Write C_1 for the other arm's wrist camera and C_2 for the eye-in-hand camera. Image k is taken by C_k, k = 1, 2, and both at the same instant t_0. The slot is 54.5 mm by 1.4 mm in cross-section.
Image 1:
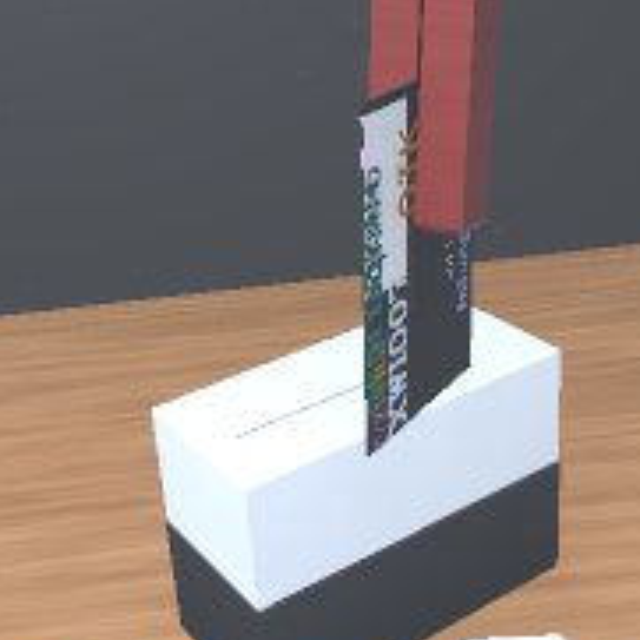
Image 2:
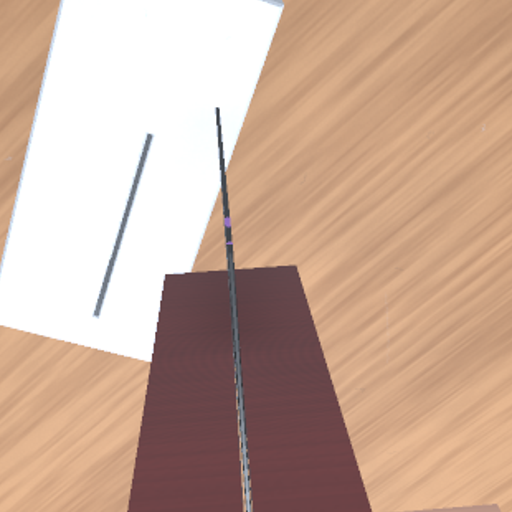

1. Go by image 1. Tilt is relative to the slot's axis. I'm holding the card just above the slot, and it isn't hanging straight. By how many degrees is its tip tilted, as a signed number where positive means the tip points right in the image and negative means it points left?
-2°
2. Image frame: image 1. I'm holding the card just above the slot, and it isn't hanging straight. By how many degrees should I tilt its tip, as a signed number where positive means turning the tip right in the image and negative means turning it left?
2°
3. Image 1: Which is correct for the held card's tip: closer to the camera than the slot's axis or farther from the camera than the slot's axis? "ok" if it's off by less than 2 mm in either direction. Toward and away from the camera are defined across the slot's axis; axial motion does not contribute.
closer
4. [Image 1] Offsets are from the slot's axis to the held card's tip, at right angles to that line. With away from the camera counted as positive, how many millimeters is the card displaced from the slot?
-10.7 mm
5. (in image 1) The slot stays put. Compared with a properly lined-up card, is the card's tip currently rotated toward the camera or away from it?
The tip is rotated 2° toward the camera.
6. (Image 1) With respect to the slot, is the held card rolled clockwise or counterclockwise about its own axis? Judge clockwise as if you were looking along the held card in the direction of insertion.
counterclockwise
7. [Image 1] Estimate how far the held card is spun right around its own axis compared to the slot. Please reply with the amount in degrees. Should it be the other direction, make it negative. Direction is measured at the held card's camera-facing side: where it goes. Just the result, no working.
22
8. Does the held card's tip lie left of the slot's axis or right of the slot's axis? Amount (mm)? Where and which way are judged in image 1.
right, 25.3 mm
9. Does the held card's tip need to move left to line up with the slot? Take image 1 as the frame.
yes
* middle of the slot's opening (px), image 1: [324, 399]
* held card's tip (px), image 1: [421, 408]
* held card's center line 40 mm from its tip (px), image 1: [422, 264]
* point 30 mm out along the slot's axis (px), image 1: [316, 298]
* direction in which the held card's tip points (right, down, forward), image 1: [0.05, 0.92, 0.38]
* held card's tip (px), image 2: [224, 212]
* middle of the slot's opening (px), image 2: [121, 230]
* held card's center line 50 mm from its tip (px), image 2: [232, 302]
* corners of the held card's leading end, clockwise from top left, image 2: [215, 112], [219, 112], [233, 300], [229, 300]
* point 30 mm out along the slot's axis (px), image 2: [109, 287]
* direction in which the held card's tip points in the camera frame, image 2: [-0.07, -0.44, 0.90]
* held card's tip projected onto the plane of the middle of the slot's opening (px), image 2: [224, 208]
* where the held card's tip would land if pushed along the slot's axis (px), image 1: [422, 416]
